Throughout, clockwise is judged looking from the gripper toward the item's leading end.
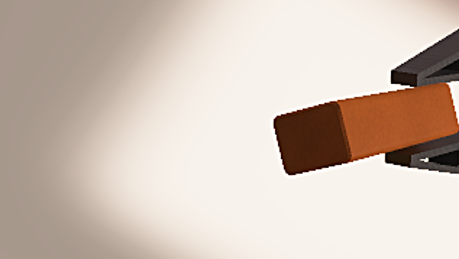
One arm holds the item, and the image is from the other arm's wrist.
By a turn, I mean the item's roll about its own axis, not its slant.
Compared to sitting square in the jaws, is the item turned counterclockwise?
no
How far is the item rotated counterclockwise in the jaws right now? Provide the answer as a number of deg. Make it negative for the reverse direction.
-20
